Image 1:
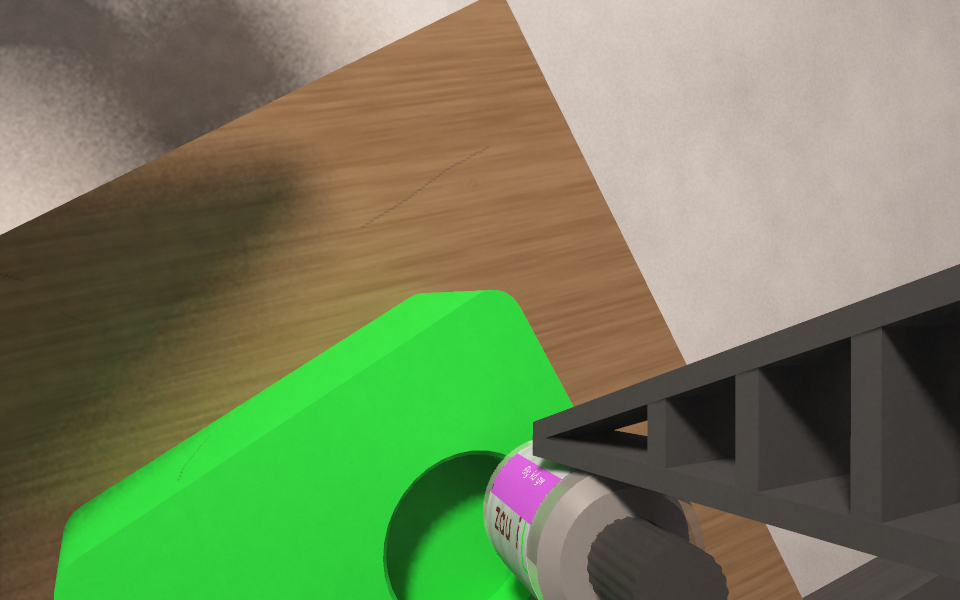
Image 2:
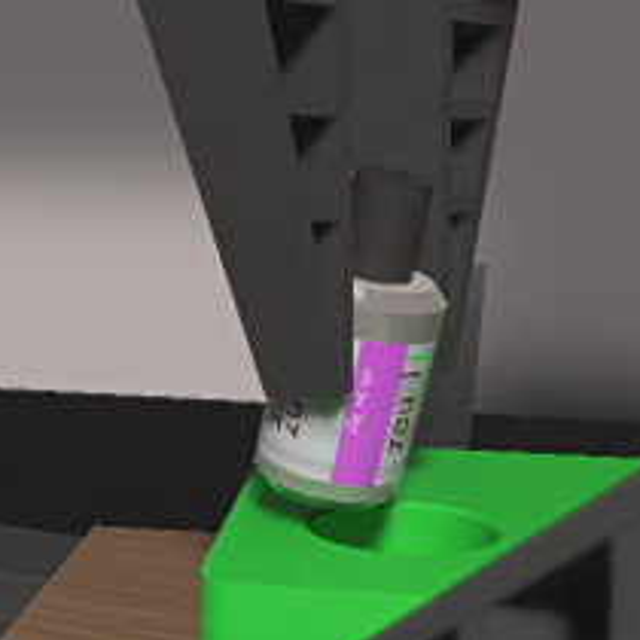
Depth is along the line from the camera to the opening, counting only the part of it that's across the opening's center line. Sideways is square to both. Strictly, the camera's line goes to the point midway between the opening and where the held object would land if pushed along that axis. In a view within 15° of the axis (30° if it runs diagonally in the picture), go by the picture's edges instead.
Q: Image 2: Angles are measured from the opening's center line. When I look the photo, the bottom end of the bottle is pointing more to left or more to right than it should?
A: left
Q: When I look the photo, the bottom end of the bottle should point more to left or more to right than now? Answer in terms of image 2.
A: right
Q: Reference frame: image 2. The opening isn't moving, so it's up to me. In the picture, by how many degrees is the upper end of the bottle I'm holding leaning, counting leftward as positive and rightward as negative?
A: -9.3°
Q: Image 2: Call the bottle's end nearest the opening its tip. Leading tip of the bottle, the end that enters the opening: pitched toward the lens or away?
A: Away
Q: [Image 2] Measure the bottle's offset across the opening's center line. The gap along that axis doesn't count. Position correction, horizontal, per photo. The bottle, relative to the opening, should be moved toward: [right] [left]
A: Right
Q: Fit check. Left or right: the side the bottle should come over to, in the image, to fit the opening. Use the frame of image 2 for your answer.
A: Right
